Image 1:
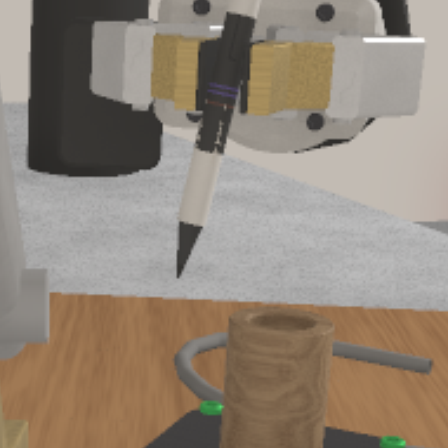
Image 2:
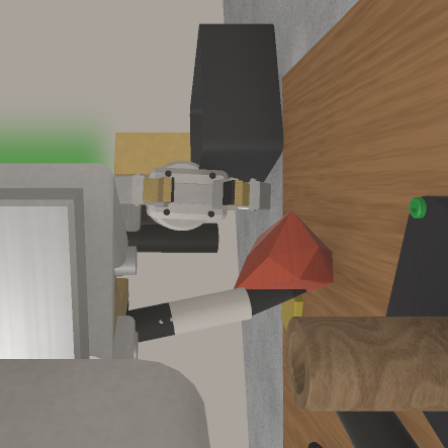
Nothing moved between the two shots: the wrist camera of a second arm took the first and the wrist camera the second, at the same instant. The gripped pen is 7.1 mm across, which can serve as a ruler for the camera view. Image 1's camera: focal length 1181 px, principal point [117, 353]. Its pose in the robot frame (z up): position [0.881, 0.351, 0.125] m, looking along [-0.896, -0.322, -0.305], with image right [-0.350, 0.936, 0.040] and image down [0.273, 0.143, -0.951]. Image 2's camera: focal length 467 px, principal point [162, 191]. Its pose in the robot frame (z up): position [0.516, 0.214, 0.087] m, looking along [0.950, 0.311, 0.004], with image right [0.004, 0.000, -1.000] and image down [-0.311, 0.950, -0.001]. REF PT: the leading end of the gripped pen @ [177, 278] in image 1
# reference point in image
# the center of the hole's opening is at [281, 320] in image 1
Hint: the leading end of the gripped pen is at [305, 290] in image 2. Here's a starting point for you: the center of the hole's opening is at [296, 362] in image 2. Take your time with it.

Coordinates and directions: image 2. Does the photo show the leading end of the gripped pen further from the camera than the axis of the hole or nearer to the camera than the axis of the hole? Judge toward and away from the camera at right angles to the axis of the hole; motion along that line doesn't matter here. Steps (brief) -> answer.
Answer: Image 2: leading end at [305, 290], hole at [296, 362]
Image 1: leading end at [177, 278], hole at [281, 320]
Let g be the gap along the axis, d the offset away from image 2's camera, and s the offset downward in image 2
s ≈ -17.0 mm
In image 2 it looks -3.6 mm out along the axis: 0.97 g + 0.26 d + 0.02 s = -3.6
In image 1 it looks 8.3 mm out along the axis: 0.96 g - 0.25 d + 0.11 s = 8.3
Solving: g = 3.7 mm, d = -26.4 mm
Answer: nearer

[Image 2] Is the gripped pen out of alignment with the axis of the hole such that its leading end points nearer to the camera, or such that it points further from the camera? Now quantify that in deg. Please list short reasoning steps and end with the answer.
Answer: If it were straight, the gripped pen would be seen about 73° from end-on
It's seen about 71° from end-on
Its back end leans 73 - 71 = 2° nearer to the camera, so its leading end points further from the camera
Answer: further, 2°

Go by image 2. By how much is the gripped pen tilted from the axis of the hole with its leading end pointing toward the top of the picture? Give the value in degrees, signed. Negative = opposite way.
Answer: 11
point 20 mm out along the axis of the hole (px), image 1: [289, 234]
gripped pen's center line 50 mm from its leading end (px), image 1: [227, 73]
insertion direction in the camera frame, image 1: [-0.04, 0.95, 0.31]
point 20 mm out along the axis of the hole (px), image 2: [222, 361]
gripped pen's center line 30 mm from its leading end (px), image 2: [177, 317]
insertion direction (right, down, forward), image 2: [1.00, 0.00, 0.00]
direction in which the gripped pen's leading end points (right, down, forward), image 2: [0.98, -0.18, 0.08]
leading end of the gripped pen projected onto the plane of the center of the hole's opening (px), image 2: [321, 290]
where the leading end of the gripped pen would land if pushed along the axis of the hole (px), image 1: [176, 292]

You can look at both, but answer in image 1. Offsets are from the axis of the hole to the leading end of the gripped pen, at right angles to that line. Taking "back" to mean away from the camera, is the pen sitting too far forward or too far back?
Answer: too far back

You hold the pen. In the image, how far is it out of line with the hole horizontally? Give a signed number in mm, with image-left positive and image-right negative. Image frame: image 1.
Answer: +25.2 mm

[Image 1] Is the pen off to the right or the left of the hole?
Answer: It's off to the left.
